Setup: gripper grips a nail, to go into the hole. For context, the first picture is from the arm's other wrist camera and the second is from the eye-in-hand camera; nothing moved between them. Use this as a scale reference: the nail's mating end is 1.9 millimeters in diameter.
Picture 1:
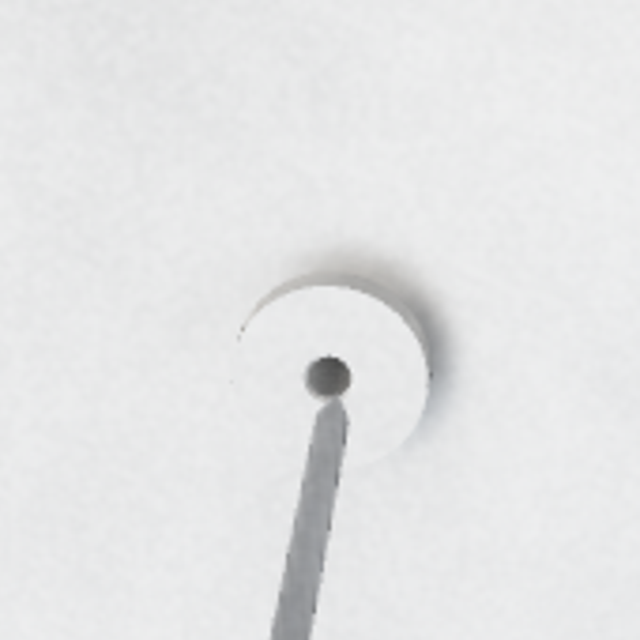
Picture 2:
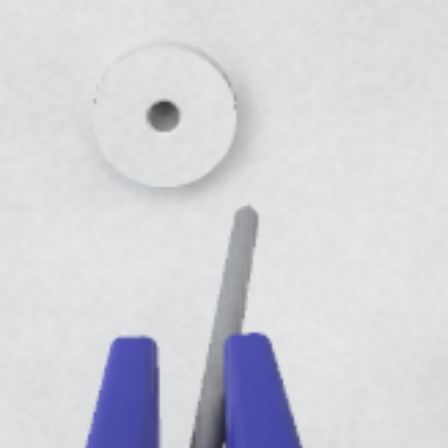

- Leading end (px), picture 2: (248, 206)
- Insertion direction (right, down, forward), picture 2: [-0.01, -0.12, 0.99]
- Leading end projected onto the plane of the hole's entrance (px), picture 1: (363, 282)
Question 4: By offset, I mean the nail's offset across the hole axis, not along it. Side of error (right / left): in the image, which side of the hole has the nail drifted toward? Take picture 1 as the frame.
Right
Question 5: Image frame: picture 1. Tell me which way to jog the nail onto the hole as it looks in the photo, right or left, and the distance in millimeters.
Left, 0.6 millimeters
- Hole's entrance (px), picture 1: (329, 378)
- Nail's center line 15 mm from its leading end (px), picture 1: (308, 544)
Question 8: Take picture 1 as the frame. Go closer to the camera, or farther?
Farther.
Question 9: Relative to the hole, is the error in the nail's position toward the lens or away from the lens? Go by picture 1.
Toward the lens
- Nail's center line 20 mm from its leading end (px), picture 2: (230, 308)
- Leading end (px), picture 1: (337, 395)
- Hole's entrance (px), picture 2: (164, 117)
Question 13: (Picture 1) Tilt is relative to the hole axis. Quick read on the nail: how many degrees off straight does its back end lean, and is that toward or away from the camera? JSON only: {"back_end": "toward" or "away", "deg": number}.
{"back_end": "away", "deg": 5}
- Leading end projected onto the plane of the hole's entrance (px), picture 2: (240, 138)
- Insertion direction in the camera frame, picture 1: [0.11, -0.24, 0.96]
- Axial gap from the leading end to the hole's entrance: 17.1 mm
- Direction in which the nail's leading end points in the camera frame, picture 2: [0.08, -0.12, 0.99]
